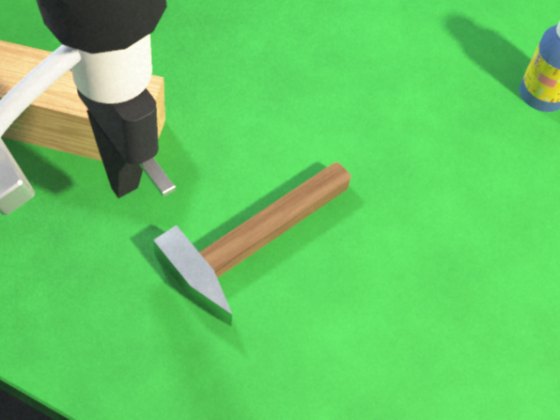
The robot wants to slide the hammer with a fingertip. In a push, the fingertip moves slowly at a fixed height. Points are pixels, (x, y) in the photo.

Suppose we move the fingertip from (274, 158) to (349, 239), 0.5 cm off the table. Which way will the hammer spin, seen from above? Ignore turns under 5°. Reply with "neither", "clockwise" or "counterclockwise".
clockwise
